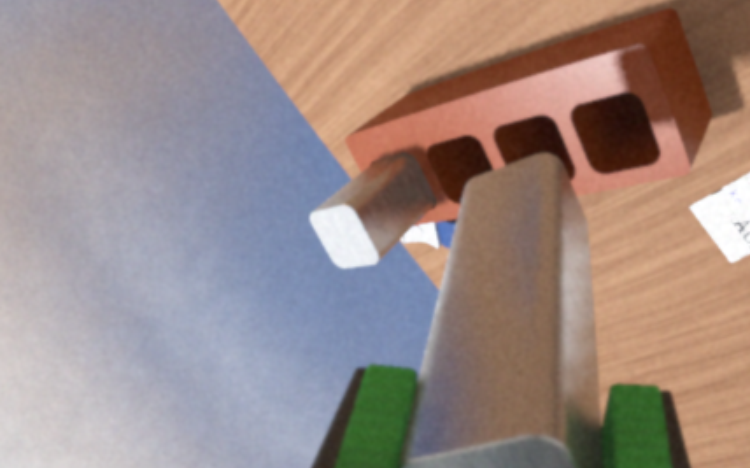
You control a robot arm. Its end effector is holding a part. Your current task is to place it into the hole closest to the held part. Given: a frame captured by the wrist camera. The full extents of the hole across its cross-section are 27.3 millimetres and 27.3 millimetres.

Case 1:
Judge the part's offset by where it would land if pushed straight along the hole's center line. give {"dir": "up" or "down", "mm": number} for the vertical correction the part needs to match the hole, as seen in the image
{"dir": "down", "mm": 9.4}
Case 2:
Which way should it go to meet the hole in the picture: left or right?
Right
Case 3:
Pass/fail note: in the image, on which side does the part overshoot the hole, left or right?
Left
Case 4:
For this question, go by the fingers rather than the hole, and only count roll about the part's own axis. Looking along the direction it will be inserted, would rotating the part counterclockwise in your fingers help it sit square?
No
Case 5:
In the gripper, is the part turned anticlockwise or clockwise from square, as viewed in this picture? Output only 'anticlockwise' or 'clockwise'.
anticlockwise
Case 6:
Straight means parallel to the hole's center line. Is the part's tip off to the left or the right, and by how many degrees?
The left, 21°
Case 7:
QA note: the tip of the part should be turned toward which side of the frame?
Right
